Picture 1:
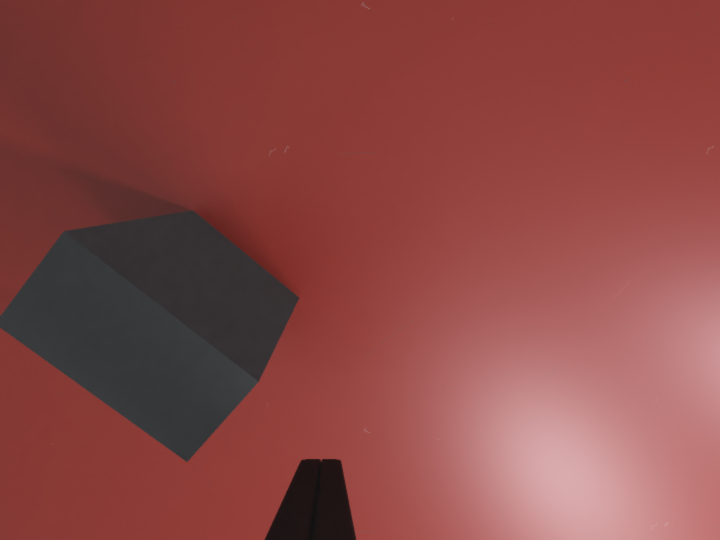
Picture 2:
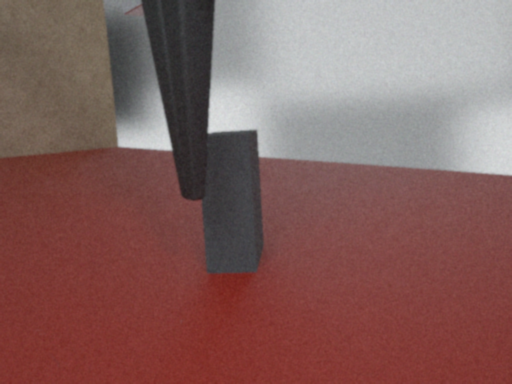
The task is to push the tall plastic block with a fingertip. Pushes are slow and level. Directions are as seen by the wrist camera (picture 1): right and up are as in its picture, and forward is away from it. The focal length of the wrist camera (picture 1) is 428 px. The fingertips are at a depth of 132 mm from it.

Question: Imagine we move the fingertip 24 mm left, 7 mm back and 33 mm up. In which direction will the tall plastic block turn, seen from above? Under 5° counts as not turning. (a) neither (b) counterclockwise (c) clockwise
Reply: a

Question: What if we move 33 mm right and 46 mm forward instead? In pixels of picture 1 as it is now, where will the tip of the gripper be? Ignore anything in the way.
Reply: [411, 415]

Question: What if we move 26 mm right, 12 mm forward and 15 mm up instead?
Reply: [402, 404]

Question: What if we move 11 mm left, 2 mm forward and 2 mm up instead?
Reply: [286, 455]

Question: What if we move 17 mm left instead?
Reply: [264, 465]

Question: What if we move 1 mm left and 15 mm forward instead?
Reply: [321, 445]
